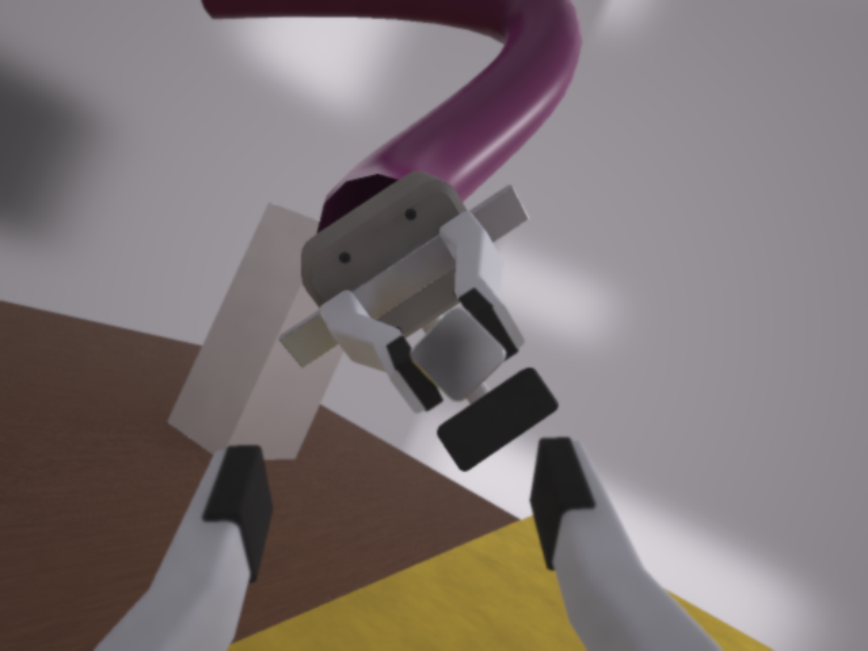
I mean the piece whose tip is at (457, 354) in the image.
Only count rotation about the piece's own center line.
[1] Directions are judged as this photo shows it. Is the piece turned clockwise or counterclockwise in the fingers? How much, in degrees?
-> counterclockwise, 11°

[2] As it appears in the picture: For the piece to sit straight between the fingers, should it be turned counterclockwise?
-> no

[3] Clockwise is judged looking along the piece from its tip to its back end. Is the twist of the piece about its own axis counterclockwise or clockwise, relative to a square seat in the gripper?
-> counterclockwise

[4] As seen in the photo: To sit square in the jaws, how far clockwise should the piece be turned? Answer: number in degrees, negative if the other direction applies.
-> 11
